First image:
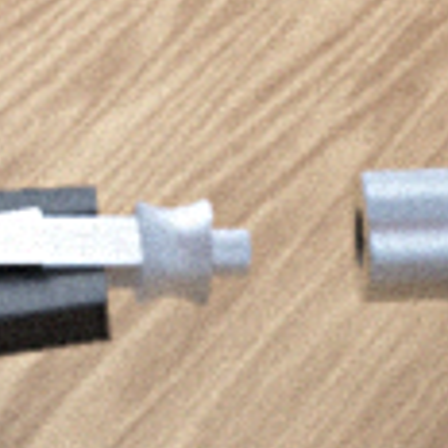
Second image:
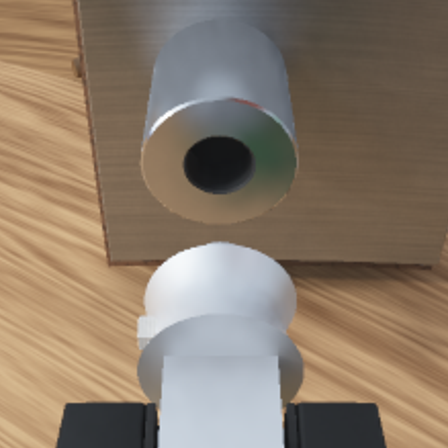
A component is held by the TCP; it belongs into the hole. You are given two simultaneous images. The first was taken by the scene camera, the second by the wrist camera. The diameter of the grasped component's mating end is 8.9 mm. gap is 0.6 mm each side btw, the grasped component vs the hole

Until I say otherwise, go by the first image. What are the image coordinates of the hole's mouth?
[359, 237]
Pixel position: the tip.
[247, 253]
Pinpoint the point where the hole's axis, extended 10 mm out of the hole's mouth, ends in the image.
[304, 239]
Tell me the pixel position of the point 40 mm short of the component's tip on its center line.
[25, 253]
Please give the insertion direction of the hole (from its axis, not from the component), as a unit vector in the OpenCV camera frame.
[1.00, -0.04, 0.05]
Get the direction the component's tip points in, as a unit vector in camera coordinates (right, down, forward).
[1.00, 0.00, 0.09]
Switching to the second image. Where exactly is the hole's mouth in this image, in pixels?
[219, 165]
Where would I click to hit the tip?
[220, 266]
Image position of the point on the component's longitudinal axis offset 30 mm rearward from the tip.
[220, 445]
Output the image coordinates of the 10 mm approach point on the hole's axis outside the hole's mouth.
[219, 205]
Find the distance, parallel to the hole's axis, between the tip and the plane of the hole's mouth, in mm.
20 mm
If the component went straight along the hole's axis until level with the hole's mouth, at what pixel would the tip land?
[220, 179]
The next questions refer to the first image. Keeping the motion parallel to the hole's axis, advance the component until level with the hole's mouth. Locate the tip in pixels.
[358, 249]
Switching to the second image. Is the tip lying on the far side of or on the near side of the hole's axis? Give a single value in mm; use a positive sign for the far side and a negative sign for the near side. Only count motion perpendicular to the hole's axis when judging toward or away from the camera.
3
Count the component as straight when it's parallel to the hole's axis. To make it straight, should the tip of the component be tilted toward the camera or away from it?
The tip should be tilted 3° toward the camera.
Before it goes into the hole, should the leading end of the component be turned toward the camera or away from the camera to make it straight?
toward
